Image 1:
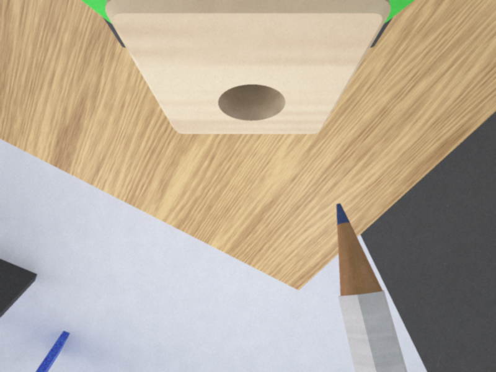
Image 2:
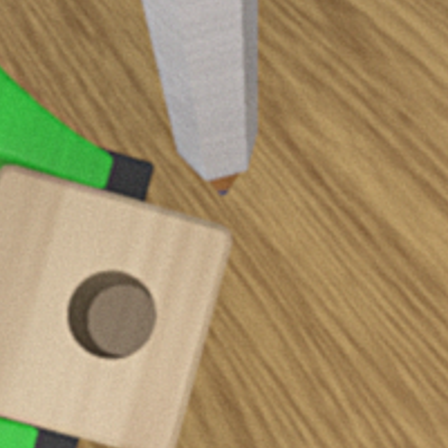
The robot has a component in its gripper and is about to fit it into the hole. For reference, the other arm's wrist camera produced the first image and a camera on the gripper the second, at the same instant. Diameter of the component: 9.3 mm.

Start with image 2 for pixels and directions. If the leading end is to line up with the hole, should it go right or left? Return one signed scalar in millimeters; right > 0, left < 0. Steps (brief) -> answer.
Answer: Leading end at (223, 191), hole at (111, 314)
Gap along the axis ≈ 18.0 mm
Pushed straight in, it lands at (216, 210)
Its miss has a component of 105.1 px right
Scale that way ≈ 6.72 px/mm
Offset = 105.1 / 6.72 = 15.6 mm
Answer: -15.6
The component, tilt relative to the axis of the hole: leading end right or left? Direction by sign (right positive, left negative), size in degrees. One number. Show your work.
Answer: Leading end at (223, 191)
30 mm back along its center line: (213, 102)
If it were straight, that would be at (240, 146)
The difference has a component of 26.6 px left
At about 9.93 px/mm, that's 26.6 / 9.93 = 2.7 mm
Its rear end leans asin(2.7 / 30) = 5° that way, so its leading end points right
Answer: 5
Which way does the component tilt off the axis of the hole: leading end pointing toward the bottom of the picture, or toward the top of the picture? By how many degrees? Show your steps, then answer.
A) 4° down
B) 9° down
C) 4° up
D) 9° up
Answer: Leading end at (223, 191)
30 mm back along its center line: (213, 102)
If it were straight, that would be at (240, 146)
The difference has a component of 44.8 px toward the top of the picture
At about 10.01 px/mm, that's 44.8 / 10.01 = 4.5 mm
Its rear end leans asin(4.5 / 30) = 9° that way, so its leading end points toward the bottom of the picture
Answer: B
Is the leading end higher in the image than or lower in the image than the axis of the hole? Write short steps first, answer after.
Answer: Leading end at (223, 191), hole at (111, 314)
Gap along the axis ≈ 18.0 mm
Pushed straight in, it lands at (216, 210)
Its miss has a component of 105.2 px toward the top of the picture
Scale that way ≈ 6.73 px/mm
Offset = 105.2 / 6.73 = 15.6 mm
Answer: Higher
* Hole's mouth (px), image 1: (251, 104)
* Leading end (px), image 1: (338, 203)
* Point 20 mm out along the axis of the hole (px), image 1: (252, 203)
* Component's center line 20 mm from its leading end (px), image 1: (363, 301)
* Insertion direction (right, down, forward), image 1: [0.00, -0.97, 0.25]
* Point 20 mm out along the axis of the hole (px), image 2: (102, 310)
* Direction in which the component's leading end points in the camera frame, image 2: [0.04, 0.12, 0.99]
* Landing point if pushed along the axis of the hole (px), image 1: (332, 129)
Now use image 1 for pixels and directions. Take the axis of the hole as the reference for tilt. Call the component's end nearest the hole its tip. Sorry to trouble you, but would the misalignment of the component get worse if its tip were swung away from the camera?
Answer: Yes
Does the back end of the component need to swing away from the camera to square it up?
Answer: Yes
